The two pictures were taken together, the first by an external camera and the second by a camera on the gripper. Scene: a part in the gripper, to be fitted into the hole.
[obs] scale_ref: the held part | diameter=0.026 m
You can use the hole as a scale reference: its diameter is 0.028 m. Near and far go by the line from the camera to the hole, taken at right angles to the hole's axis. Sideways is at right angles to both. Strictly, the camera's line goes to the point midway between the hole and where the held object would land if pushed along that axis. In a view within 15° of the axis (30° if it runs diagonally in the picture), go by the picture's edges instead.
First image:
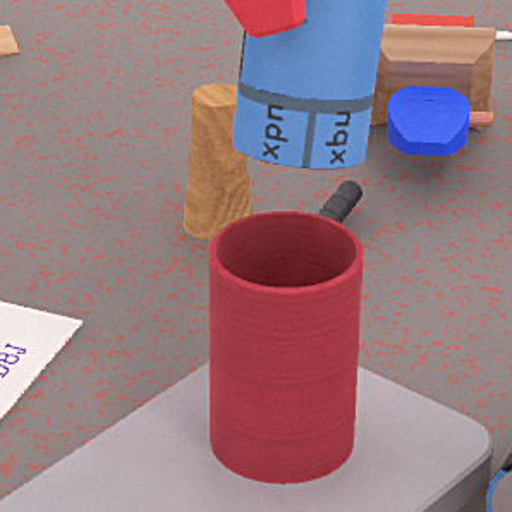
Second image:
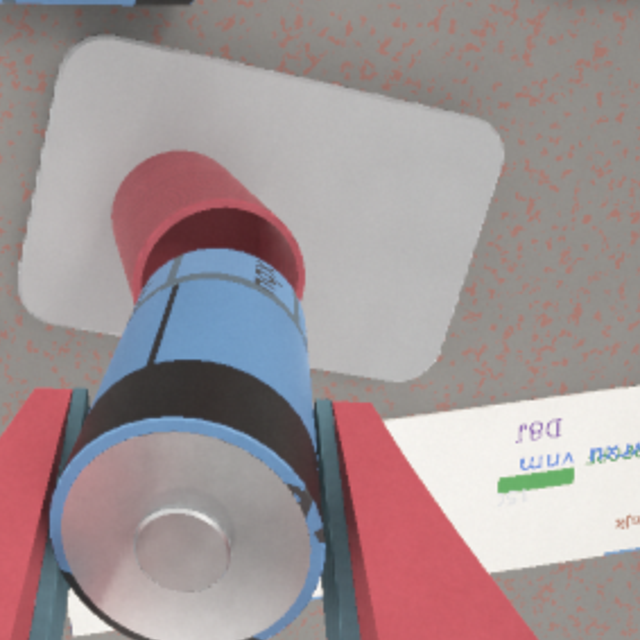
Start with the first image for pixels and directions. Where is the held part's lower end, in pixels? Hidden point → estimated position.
[298, 151]

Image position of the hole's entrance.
[285, 249]

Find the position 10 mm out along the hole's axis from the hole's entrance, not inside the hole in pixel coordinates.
[286, 205]

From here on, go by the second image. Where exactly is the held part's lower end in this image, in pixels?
[218, 329]

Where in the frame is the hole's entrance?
[220, 284]

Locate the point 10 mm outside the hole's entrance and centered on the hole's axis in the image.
[232, 305]

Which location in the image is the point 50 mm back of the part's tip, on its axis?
[182, 543]

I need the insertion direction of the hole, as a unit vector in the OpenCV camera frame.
[-0.11, -0.26, 0.96]

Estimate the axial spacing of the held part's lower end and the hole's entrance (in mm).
19.7 mm

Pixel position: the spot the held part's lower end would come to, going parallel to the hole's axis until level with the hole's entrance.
[195, 285]

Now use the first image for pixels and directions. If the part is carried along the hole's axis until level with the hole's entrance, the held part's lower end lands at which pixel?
[295, 239]

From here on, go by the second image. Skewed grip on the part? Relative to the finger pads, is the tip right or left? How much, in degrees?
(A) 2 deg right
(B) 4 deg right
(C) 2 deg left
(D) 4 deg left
B

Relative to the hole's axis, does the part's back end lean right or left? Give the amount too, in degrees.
left, 14 deg

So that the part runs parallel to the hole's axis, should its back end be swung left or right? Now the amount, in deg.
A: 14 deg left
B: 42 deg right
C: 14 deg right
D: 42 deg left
C

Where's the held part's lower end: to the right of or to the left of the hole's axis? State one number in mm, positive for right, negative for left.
-3.9

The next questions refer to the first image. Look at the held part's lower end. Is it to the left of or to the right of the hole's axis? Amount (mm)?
right, 1.9 mm

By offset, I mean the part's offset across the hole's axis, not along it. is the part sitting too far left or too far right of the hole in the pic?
too far right
